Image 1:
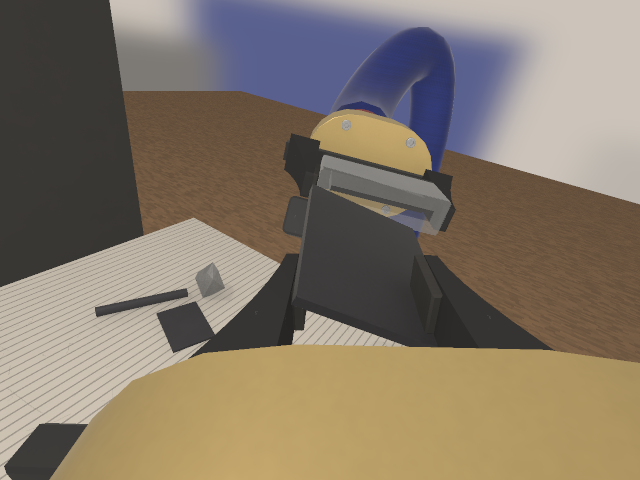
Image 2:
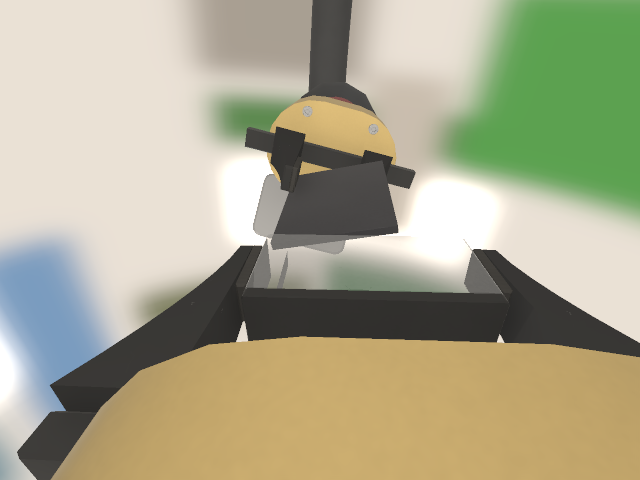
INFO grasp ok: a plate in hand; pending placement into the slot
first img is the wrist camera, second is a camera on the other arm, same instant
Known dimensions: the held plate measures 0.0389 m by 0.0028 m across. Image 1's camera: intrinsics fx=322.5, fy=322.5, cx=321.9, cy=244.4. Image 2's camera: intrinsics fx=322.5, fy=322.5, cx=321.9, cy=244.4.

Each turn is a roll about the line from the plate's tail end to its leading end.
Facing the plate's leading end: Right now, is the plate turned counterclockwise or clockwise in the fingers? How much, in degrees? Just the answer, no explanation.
counterclockwise, 25°
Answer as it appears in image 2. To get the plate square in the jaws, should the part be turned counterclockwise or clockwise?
clockwise
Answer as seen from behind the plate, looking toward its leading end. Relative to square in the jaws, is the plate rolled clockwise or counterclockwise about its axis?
clockwise
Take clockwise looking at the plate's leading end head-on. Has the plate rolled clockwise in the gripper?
no
